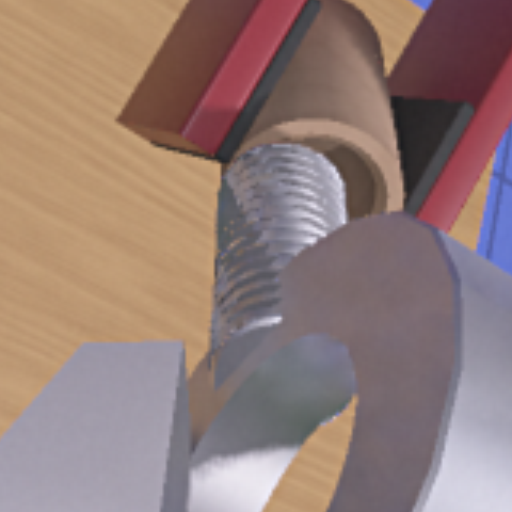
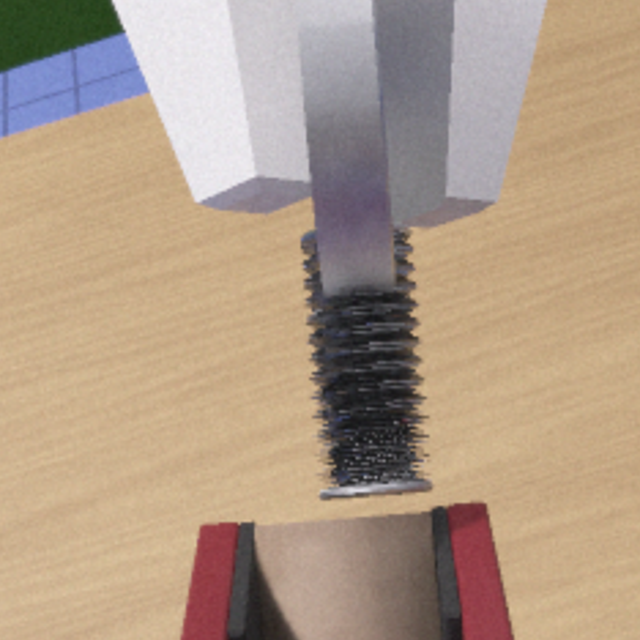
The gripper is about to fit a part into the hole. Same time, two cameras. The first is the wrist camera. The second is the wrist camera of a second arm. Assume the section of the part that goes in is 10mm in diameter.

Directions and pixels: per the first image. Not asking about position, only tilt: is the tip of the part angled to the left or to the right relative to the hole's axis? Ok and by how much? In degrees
0°
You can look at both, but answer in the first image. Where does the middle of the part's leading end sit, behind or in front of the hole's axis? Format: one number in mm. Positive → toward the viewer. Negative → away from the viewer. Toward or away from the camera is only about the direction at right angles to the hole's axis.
+1.6
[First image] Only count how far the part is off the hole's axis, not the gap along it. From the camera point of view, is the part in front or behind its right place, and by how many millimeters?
In front, 1.6 mm
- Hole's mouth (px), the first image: (311, 199)
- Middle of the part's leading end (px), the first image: (281, 194)
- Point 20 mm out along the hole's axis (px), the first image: (320, 359)
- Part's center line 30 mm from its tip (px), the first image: (286, 462)
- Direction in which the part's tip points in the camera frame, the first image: [-0.01, -0.49, 0.87]
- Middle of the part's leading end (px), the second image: (376, 495)
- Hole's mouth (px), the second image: (342, 518)
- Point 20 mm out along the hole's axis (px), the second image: (326, 279)
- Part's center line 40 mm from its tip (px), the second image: (341, 40)
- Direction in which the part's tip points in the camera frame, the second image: [0.08, 0.97, -0.24]
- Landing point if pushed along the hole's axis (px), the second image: (377, 515)
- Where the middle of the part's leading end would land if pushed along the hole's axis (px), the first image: (281, 183)
